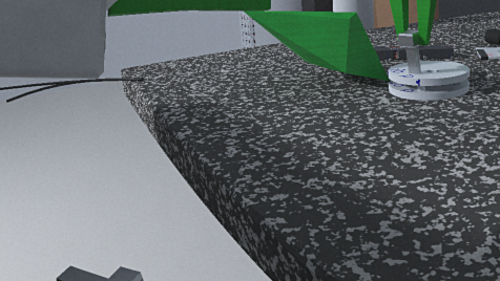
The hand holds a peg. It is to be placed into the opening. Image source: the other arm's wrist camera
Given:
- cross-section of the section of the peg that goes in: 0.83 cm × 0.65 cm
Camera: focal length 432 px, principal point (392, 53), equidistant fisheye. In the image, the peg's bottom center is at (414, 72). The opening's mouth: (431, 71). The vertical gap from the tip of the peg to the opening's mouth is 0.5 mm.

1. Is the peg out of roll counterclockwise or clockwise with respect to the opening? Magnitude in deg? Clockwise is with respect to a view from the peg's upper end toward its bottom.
Unclear from this view: probably between 10 deg counterclockwise and 49 deg counterclockwise. A closer look or another angle would help.
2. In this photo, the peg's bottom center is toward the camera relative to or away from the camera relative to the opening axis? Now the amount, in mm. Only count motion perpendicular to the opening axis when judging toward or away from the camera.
Can't tell exactly from this view: somewhere between 10 mm toward and 4 mm away. I'd look again from closer, or from another side.
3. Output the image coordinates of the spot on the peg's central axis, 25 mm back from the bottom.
(410, 35)
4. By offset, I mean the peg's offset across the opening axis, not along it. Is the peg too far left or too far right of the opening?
left
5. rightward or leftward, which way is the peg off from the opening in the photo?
leftward
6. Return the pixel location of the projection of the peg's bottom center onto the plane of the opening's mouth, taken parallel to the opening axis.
(414, 73)
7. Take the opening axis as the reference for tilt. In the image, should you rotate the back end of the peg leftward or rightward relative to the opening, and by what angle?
Rightward, 5°
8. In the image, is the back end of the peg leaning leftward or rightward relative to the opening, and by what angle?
Leftward, 5°
